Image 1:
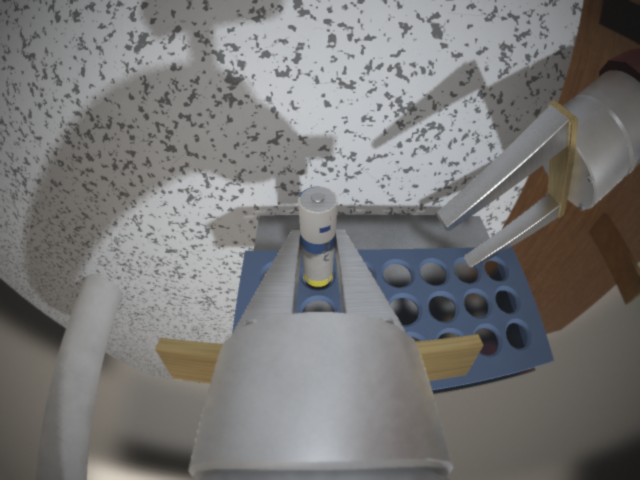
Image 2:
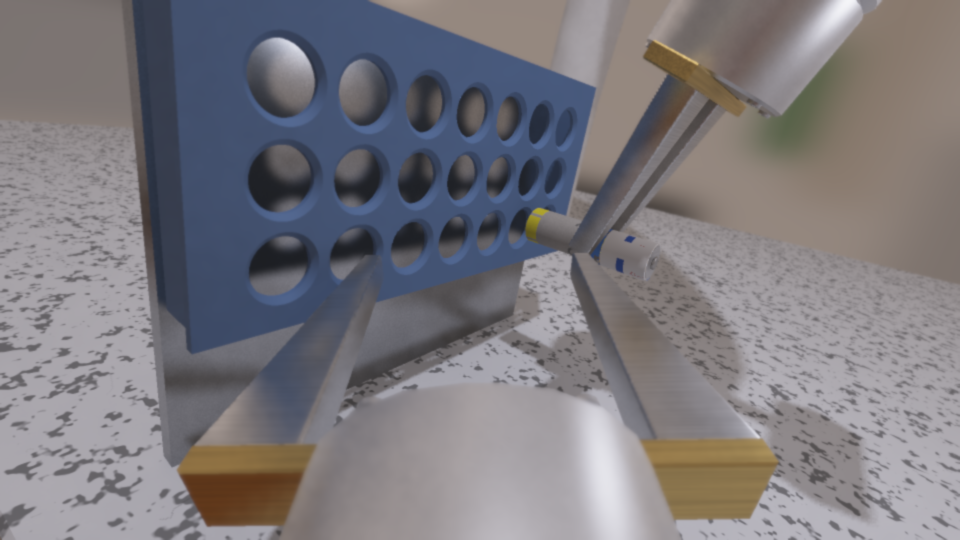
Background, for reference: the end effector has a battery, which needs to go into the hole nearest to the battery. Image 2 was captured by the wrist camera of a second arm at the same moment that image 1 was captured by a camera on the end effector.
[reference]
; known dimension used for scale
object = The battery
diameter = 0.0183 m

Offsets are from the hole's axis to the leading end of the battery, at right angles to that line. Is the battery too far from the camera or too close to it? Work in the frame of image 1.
Too close to the camera, by 4.4 mm.
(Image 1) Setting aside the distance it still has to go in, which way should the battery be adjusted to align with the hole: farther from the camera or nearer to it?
Farther
